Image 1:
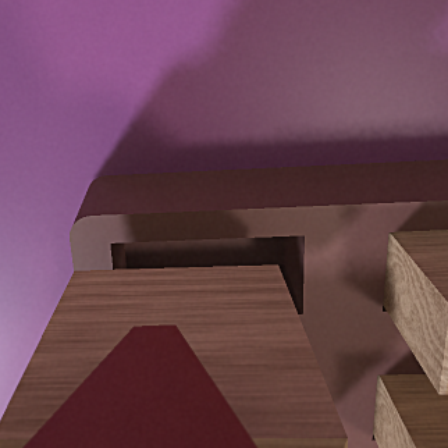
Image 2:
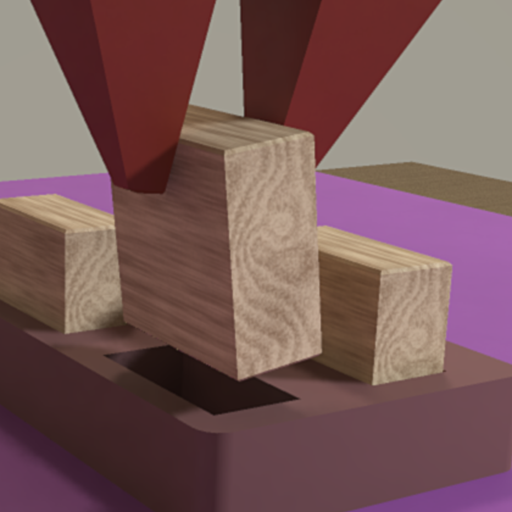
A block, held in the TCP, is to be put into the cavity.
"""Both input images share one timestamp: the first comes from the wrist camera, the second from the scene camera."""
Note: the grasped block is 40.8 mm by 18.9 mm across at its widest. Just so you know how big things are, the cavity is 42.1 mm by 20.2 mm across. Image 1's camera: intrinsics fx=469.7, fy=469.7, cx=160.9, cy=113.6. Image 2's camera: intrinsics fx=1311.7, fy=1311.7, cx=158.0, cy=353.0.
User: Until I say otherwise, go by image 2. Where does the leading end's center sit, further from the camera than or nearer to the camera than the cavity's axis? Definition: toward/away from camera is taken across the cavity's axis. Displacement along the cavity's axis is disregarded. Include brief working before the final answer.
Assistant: Image 2: leading end at [218, 339], cavity at [197, 376]
Image 1: leading end at [177, 309], cavity at [208, 279]
Let g be the gap along the axis, d the offset away from image 2's camera, and s the offset to the right in image 2
s ≈ 3.9 mm
In image 2 it looks 7.3 mm out along the axis: 0.95 g + 0.31 d = 7.3
In image 1 it looks -6.9 mm across the axis (right is positive): 0.8 d - 0.6 s = -6.9
Solving: g = 9.5 mm, d = -5.7 mm
=> Nearer
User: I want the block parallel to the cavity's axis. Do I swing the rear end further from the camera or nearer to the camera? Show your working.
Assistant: If it were straight, the block would be seen about 74° from end-on
It's seen about 69° from end-on
Its rear end leans 74 - 69 = 5° nearer to the camera, so its leading end points further from the camera
=> Further
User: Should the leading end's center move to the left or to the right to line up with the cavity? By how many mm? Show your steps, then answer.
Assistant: Leading end at [218, 339], cavity at [197, 376]
Gap along the axis ≈ 9.5 mm
Pushed straight in, it lands at [216, 385]
Its miss has a component of 19.5 px to the right
Scale that way ≈ 5.02 px/mm
Offset = 19.5 / 5.02 = 3.9 mm
=> Left, 3.9 mm
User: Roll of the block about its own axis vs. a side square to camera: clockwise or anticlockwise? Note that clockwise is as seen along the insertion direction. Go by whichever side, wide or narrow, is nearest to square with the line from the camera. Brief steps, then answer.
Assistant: Across its leading end, its midline runs from [180, 351] to [254, 328]
Square to the camera, that would run from [173, 342] to [263, 336]
So it's rolled about 33° anticlockwise
=> Anticlockwise
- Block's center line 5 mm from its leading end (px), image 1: [176, 324]
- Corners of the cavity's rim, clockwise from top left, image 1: [110, 243], [304, 235], [302, 314], [118, 320]
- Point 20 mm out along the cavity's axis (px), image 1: [215, 347]
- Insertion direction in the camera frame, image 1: [0.03, -0.28, 0.96]
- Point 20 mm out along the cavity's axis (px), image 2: [200, 279]
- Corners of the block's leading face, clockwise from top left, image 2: [128, 324], [200, 303], [316, 356], [239, 381]
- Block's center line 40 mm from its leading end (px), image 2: [204, 137]
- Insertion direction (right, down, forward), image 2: [-0.02, 0.96, 0.30]
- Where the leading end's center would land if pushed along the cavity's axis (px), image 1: [177, 280]
